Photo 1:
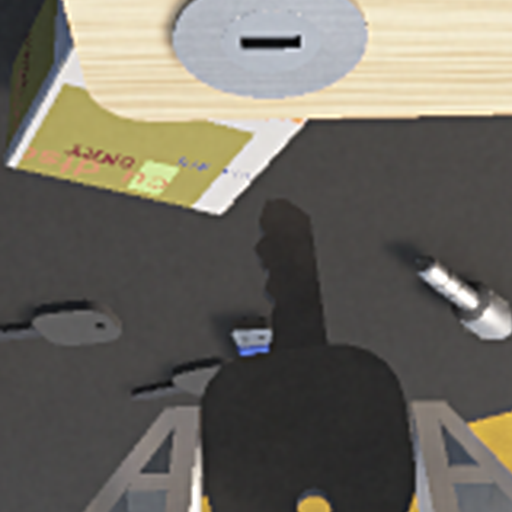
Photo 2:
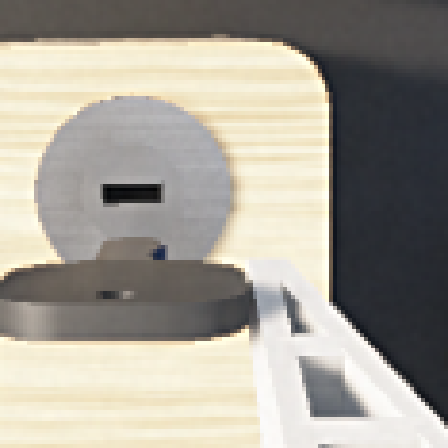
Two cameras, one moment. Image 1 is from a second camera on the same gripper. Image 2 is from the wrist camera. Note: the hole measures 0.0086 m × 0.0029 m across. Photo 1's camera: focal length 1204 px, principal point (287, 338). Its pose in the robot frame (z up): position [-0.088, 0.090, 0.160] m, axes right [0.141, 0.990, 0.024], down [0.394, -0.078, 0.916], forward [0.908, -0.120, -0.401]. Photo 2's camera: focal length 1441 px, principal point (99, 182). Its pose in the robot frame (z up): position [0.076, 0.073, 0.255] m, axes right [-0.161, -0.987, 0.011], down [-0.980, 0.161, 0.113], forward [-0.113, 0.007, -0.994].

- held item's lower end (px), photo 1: (275, 204)
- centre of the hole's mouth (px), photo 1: (270, 42)
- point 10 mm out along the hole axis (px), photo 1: (272, 101)
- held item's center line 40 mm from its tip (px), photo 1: (313, 499)
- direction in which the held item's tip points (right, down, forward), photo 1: [-0.11, -0.91, 0.39]
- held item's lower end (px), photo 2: (139, 247)
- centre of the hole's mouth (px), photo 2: (132, 193)
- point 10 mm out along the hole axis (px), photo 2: (135, 202)
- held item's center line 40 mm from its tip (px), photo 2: (117, 310)
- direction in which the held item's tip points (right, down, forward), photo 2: [0.08, -0.11, 0.99]
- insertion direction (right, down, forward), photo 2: [-0.01, -0.11, 0.99]
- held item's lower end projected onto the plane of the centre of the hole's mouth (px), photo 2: (131, 216)
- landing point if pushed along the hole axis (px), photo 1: (271, 28)
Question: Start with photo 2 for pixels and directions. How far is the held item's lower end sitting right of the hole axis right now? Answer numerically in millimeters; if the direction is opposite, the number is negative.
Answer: -0.1
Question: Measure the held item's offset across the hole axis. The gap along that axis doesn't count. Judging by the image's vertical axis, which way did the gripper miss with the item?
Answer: Down
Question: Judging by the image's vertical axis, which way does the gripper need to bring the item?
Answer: Up
